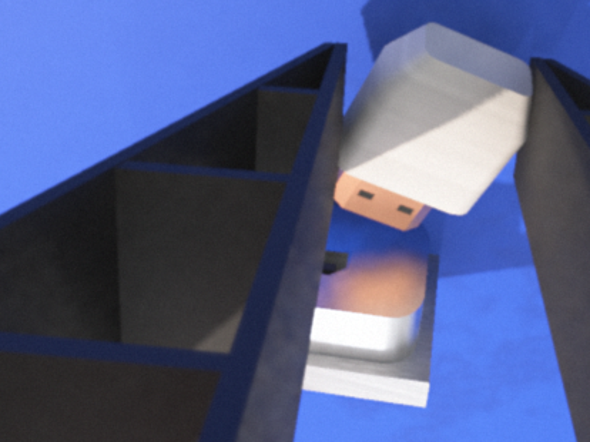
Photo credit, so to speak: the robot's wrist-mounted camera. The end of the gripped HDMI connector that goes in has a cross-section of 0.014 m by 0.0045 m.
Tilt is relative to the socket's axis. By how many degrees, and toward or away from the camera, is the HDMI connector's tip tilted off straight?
5 degrees, away from the camera.

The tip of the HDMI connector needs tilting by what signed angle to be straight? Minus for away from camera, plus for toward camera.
+5°

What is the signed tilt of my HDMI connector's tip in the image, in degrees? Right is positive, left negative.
-21°

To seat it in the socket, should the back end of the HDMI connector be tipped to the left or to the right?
left

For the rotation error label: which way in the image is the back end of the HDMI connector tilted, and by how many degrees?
Right, 21°

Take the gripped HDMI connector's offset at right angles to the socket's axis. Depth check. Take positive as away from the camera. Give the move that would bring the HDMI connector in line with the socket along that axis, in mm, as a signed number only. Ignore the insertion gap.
-4.1

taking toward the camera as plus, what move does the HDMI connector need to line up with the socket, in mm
+4.1 mm

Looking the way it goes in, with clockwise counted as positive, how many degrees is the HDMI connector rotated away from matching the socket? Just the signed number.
-3

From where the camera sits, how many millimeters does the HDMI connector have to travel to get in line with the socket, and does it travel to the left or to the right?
10.7 mm, to the left

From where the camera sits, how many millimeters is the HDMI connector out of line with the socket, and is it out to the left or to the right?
10.7 mm, to the right

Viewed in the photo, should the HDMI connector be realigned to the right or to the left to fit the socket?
Left
